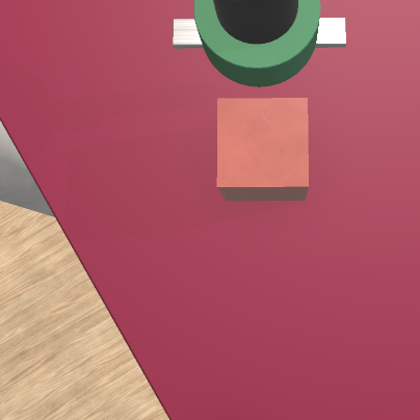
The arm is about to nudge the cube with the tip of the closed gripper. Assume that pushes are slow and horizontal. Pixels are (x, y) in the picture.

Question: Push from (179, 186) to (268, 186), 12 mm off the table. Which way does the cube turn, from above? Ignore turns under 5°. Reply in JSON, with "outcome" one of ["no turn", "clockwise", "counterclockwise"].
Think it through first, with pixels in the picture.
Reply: In the picture, it goes mostly right.
The center of mass is at (264, 152). Projected to the push's height, it's at (265, 158).
The push's line passes below the center of mass.
Pushing right, below the center of mass, turns it counterclockwise.
Answer: {"outcome": "counterclockwise"}
